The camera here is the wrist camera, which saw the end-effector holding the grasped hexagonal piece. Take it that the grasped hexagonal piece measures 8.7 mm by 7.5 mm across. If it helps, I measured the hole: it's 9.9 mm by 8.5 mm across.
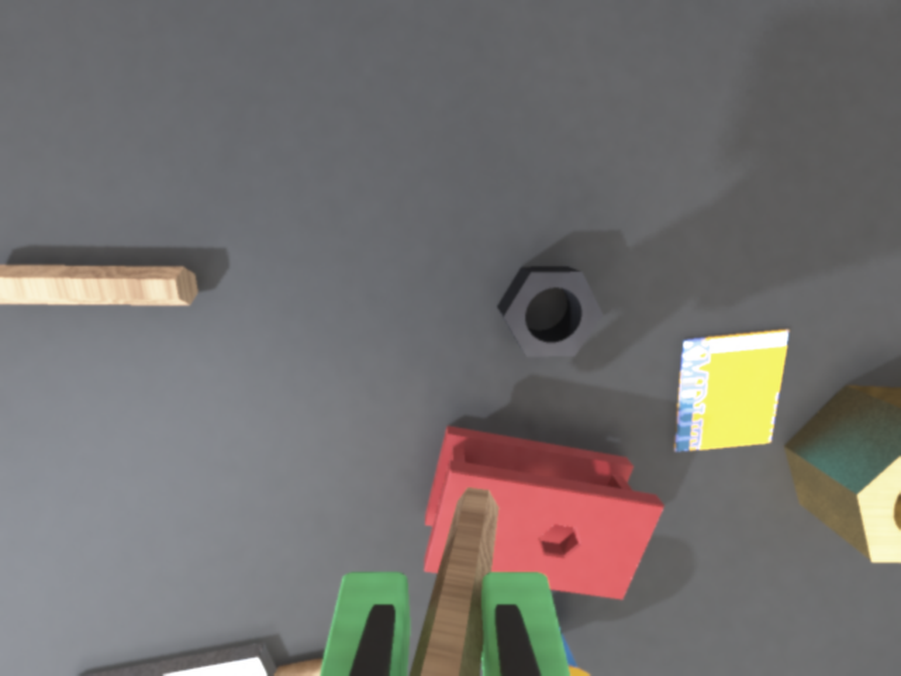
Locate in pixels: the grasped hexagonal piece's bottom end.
(477, 504)
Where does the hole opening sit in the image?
(560, 541)
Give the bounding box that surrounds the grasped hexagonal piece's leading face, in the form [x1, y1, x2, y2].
[458, 487, 497, 521]
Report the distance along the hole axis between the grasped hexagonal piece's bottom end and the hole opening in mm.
7.8 mm
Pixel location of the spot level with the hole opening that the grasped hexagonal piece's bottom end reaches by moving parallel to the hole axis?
(473, 479)
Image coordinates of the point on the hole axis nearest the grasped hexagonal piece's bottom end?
(571, 570)
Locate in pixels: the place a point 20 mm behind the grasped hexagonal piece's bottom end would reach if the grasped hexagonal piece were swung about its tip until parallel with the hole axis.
(491, 595)
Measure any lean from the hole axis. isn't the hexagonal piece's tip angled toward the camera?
no
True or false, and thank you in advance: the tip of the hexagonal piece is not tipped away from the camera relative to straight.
False
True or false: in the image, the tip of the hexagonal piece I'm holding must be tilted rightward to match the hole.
False
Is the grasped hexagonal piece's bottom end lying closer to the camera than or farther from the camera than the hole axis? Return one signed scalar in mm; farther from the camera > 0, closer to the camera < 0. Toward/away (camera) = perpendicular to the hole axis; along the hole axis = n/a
-23.1
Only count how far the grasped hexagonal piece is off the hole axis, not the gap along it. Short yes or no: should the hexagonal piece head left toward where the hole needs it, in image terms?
No
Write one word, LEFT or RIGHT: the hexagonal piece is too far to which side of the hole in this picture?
LEFT
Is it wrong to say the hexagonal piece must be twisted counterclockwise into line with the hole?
Yes
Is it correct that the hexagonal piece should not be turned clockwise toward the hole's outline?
No
